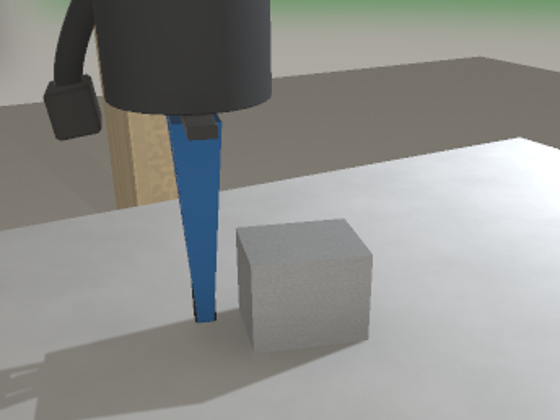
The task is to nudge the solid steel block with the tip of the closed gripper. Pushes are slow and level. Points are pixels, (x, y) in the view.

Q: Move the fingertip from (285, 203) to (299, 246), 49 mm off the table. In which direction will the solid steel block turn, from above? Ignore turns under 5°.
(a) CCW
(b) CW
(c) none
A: c
